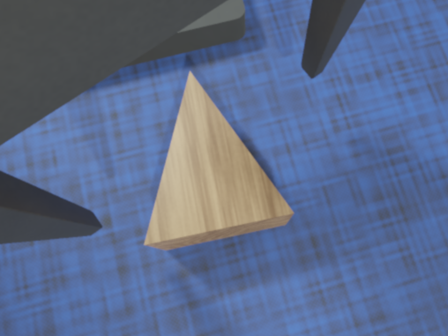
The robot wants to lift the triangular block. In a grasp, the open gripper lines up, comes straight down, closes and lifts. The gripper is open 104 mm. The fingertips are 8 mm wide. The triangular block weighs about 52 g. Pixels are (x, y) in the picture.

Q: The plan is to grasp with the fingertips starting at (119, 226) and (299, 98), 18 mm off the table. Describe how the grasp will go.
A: It's held firmly, and lifts cleanly.
